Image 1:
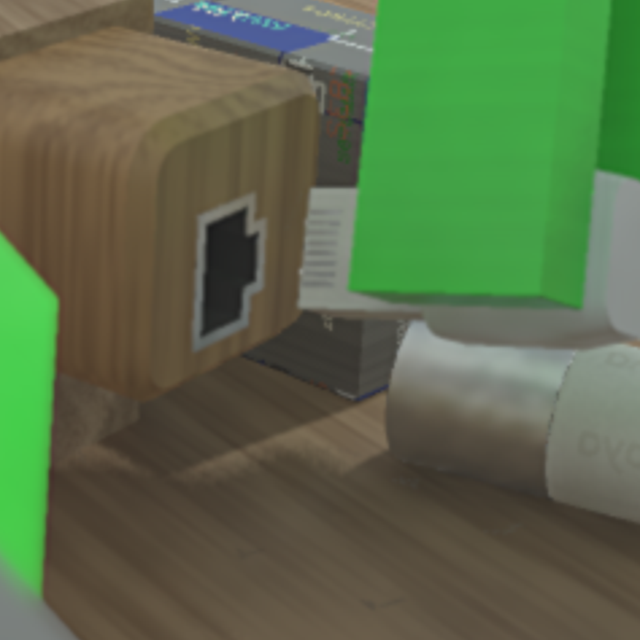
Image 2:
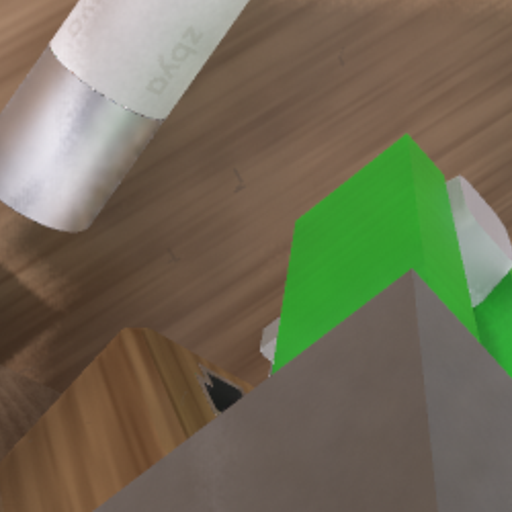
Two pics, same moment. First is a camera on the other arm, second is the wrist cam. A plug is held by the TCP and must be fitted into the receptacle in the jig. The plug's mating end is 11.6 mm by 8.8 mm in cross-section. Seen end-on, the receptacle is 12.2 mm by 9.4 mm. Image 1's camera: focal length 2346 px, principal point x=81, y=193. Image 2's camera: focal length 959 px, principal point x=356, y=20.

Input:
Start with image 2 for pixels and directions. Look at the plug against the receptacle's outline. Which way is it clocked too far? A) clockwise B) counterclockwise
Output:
A

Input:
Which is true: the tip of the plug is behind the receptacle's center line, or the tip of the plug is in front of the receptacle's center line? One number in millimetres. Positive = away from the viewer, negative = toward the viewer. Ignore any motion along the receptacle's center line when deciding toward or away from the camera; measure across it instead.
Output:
-4.4

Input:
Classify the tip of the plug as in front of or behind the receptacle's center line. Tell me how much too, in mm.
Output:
4.4 mm in front

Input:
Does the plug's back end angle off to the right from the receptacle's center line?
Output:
Yes

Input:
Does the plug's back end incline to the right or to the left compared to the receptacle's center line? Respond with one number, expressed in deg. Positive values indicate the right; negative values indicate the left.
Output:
10

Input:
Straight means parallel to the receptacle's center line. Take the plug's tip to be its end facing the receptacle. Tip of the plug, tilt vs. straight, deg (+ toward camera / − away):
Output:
-10°

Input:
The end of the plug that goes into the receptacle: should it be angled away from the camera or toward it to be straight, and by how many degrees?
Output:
Toward the camera, 10°
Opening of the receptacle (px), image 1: x=223, y=271
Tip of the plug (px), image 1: x=321, y=253
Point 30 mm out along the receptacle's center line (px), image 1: x=489, y=354
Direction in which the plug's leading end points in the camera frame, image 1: [-0.76, 0.00, 0.65]
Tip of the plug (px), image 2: x=287, y=368
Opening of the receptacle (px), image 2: x=237, y=410
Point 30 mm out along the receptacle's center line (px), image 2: x=386, y=246
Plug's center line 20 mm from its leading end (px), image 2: x=404, y=280
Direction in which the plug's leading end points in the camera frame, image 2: [-0.76, 0.63, 0.15]
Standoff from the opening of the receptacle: 9.8 mm
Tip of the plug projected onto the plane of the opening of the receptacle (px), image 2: x=236, y=425
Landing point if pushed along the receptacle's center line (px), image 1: x=239, y=229
